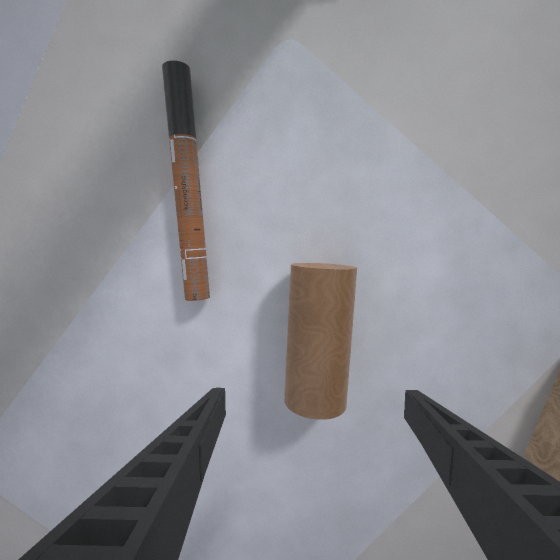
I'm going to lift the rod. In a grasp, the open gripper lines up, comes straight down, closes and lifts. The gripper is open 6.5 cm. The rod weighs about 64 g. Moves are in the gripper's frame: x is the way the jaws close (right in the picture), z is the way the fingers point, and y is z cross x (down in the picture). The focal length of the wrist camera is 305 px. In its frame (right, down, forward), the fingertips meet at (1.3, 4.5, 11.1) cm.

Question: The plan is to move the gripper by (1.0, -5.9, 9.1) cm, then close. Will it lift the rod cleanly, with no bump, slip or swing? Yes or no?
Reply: No

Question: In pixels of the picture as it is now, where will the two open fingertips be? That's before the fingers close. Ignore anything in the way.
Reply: (267, 239) and (370, 239)

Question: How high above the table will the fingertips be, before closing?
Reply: 0.9 cm

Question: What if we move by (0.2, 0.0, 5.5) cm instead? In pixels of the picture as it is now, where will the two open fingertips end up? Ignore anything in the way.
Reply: (249, 348) and (369, 349)

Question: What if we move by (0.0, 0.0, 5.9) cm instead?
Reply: (246, 345) and (363, 346)
